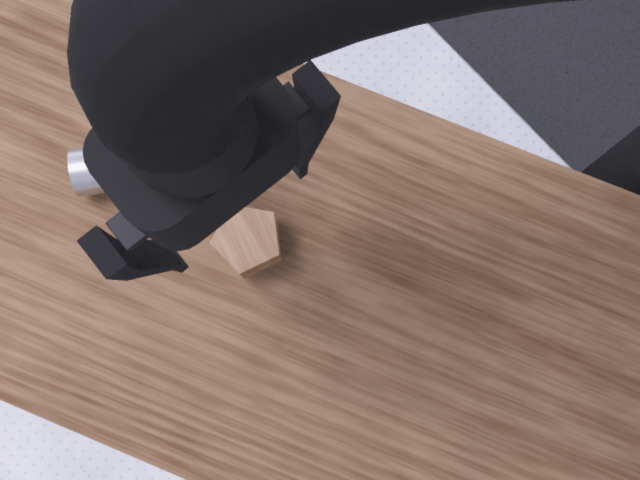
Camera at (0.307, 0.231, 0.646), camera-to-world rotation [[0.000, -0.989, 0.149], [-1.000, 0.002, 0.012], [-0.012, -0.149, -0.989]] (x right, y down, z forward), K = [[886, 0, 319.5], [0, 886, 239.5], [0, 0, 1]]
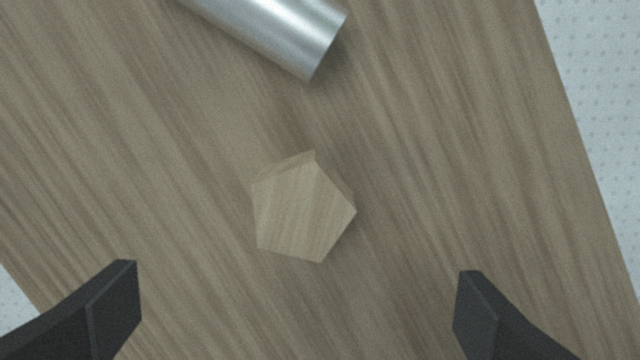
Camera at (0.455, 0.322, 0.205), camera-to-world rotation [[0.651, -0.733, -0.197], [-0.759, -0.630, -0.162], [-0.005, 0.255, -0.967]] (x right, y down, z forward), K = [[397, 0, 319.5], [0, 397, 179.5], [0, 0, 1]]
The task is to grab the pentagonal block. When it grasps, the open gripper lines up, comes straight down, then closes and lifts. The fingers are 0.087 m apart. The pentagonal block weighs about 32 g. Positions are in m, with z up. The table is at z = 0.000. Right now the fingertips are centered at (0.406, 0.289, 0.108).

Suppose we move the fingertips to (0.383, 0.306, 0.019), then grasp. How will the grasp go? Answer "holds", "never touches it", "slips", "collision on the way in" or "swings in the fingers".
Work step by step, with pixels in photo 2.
Open fingertips: (165, 208) and (341, 214)
Their height above the table: 0.019 m
Way in: a finger hits the pentagonal block at (342, 231).
Answer: collision on the way in

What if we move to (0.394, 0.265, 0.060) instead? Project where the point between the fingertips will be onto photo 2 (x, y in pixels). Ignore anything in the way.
(331, 286)

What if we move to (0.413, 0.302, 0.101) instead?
(278, 240)
